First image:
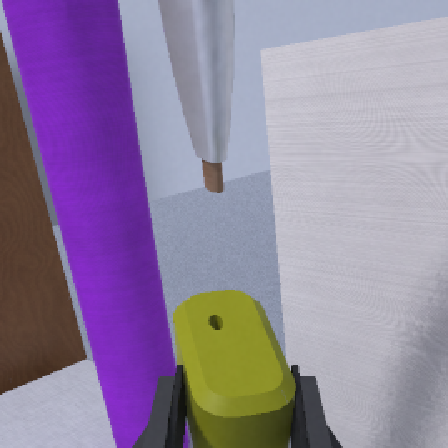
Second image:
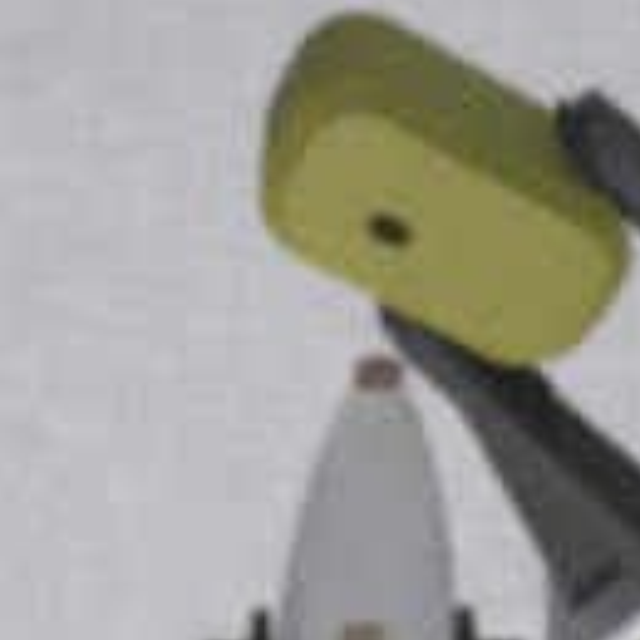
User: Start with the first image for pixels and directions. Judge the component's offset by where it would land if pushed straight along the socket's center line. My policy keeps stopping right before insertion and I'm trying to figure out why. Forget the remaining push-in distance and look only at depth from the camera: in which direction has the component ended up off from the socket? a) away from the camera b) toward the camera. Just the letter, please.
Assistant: a

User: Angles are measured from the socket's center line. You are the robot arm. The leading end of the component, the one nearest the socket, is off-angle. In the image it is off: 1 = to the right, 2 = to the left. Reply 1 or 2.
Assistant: 1

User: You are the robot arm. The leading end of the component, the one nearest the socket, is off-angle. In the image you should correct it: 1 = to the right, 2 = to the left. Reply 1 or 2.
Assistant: 2

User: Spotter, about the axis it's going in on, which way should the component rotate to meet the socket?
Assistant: Clockwise

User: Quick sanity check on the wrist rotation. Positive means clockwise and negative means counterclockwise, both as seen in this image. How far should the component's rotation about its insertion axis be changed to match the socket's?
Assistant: 29.5°

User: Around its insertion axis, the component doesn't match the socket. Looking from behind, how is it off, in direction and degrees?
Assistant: Counter-clockwise by 29.5°
